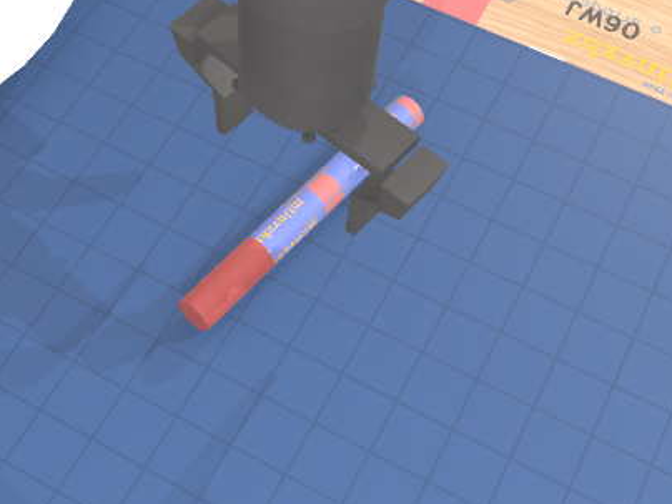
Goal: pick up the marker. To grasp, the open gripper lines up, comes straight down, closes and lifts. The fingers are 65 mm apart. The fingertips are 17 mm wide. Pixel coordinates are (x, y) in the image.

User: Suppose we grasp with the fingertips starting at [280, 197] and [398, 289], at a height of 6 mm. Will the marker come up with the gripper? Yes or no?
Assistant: Yes
